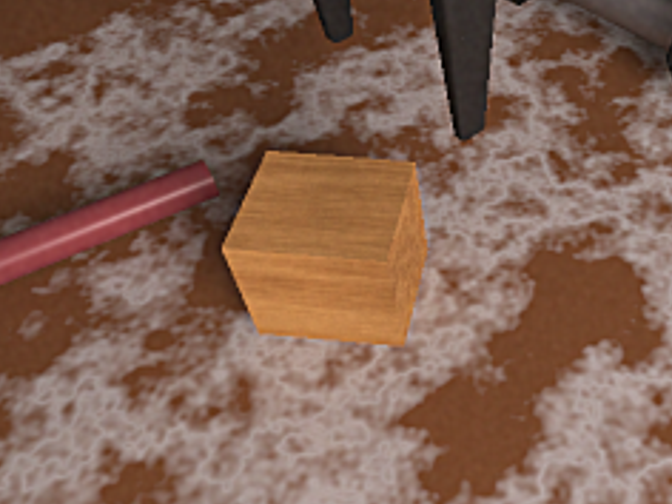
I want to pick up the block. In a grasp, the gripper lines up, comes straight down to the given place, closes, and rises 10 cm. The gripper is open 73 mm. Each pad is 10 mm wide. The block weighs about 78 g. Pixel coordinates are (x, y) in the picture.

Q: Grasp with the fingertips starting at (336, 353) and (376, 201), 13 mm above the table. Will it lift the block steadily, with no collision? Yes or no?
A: Yes
